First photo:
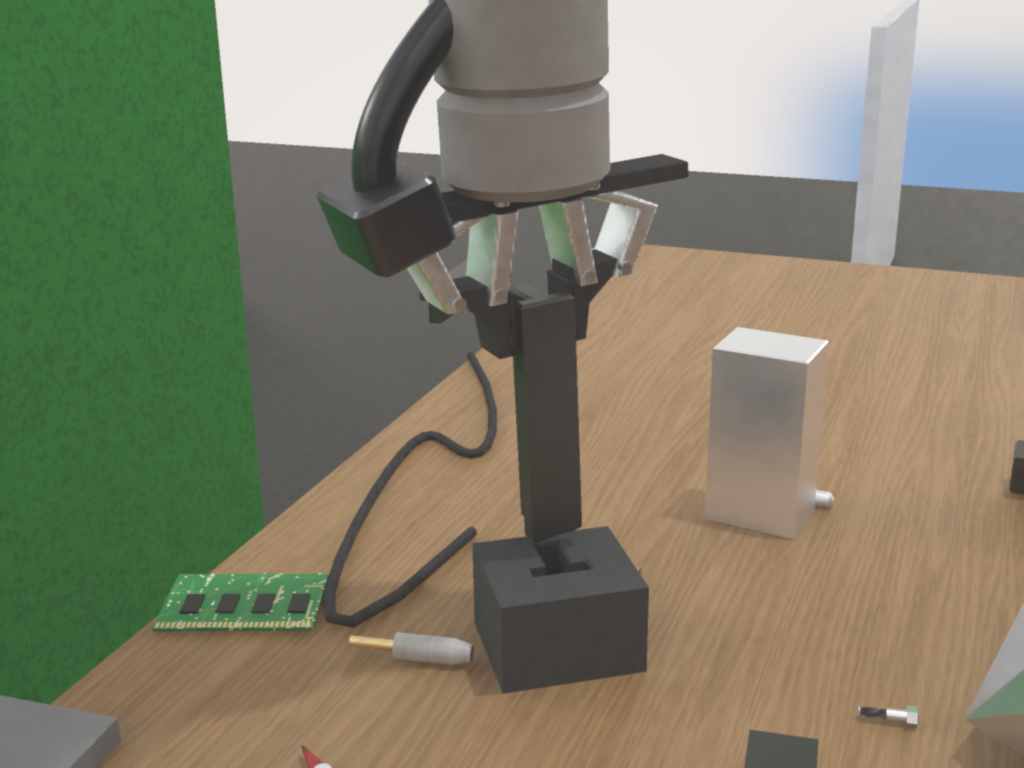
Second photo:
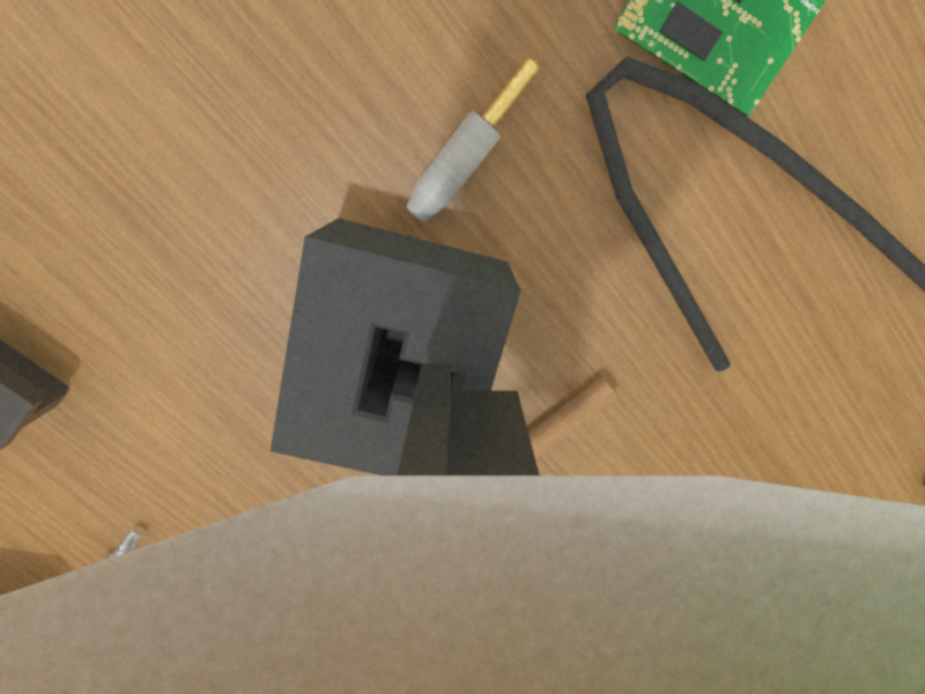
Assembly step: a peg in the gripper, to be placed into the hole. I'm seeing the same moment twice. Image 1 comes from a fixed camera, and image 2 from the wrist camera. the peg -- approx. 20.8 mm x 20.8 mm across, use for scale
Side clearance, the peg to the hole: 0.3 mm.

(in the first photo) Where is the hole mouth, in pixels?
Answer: (554, 557)

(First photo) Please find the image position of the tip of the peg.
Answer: (544, 525)

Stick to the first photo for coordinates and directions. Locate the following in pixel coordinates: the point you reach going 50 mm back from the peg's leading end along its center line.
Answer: (538, 403)

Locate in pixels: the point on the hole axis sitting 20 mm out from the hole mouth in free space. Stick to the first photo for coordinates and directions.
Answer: (554, 508)

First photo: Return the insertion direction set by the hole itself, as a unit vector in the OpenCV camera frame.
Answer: [0.01, 0.93, 0.36]

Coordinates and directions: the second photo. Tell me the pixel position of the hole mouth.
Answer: (410, 381)

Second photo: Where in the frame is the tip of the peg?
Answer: (469, 405)

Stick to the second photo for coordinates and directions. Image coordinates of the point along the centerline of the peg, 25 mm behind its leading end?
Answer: (471, 459)

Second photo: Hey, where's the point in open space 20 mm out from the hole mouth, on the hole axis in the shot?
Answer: (402, 421)

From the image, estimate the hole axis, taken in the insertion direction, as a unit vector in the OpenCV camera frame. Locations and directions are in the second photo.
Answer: [-0.01, -0.33, 0.94]

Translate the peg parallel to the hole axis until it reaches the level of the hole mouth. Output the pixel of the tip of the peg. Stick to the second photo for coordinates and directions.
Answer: (469, 394)

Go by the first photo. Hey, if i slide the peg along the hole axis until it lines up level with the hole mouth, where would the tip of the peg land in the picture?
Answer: (544, 540)

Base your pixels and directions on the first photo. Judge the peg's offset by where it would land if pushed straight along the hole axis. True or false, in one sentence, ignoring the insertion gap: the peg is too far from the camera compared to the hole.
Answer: True, it is too far from the camera.

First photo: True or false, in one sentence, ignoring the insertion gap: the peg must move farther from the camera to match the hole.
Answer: False, it must not move farther from the camera.

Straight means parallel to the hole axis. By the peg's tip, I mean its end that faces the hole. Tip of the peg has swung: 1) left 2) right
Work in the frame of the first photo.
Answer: 2

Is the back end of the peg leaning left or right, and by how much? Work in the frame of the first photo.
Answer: Left, 2°

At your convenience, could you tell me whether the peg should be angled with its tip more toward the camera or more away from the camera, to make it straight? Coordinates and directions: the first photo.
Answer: Toward

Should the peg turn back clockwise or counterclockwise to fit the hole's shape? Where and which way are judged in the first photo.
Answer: clockwise

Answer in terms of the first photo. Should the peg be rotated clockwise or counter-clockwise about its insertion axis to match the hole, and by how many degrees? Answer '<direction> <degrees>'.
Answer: clockwise 14

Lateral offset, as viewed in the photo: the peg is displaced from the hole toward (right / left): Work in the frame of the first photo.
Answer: Left
